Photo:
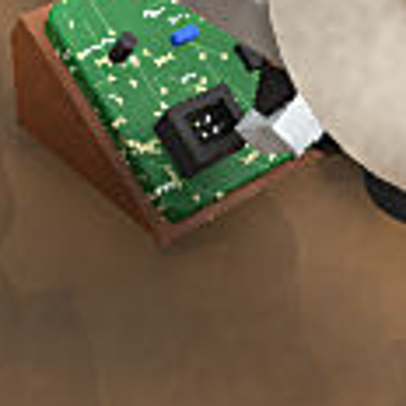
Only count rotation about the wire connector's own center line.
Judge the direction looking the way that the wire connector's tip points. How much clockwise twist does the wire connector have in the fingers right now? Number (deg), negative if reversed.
9.8
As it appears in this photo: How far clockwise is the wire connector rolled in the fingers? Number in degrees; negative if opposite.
9.8
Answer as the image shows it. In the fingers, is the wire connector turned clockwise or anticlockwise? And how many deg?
Clockwise, 9.8°
